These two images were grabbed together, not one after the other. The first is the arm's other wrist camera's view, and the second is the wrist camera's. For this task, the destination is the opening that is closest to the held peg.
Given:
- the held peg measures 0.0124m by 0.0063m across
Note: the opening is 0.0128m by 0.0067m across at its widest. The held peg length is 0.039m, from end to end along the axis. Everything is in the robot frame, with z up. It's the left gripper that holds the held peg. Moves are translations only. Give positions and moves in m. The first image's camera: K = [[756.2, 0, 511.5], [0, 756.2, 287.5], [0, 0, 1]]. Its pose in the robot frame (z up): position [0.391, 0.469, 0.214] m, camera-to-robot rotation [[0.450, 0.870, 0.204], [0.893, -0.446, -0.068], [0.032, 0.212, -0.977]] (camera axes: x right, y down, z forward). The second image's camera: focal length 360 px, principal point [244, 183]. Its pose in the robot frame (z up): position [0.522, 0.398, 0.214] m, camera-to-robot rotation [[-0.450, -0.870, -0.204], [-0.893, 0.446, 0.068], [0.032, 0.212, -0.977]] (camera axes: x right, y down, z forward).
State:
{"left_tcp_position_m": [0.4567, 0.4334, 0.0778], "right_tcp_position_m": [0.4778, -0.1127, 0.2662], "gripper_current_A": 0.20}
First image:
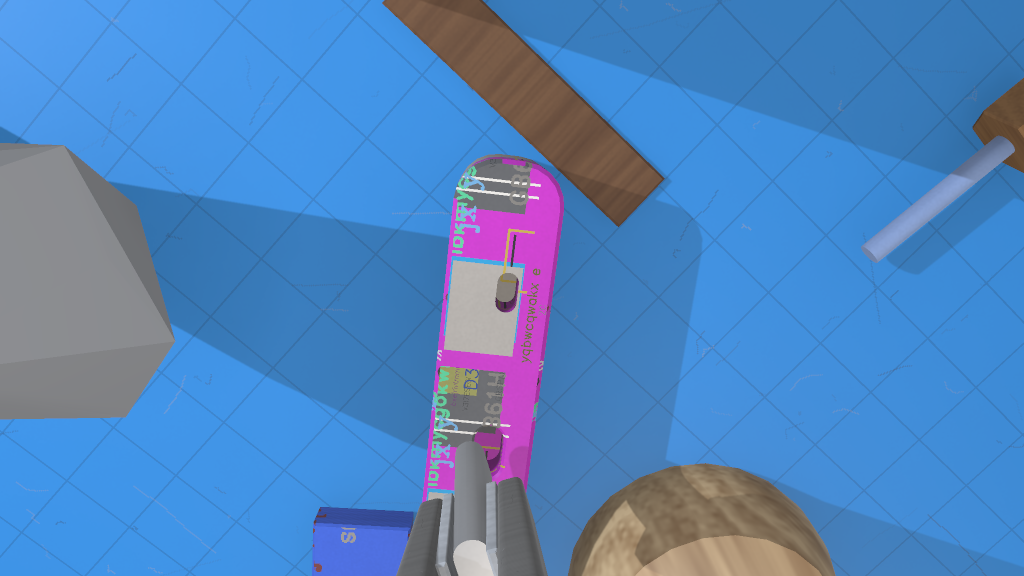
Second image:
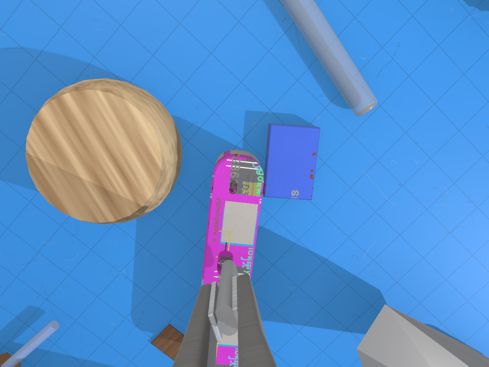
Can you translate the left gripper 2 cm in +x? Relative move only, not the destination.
[0.0200, 0.0000, 0.0000]
